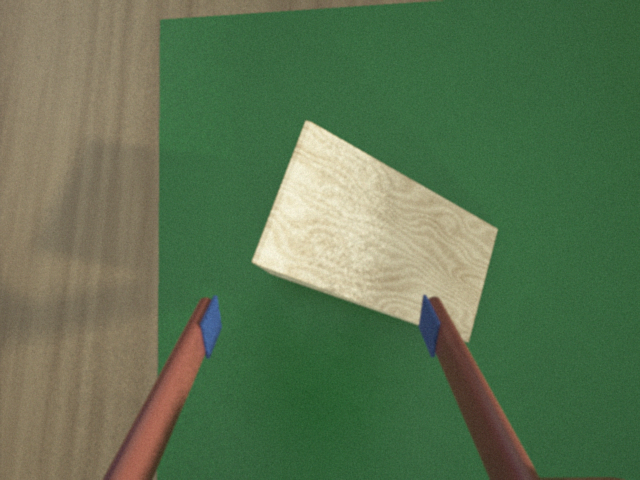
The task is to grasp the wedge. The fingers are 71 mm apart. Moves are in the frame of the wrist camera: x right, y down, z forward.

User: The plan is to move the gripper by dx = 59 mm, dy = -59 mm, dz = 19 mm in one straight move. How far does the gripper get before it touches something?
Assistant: About 18 mm

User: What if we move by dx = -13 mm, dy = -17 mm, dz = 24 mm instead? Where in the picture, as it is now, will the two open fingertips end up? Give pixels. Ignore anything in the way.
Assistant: [205, 260] and [374, 259]
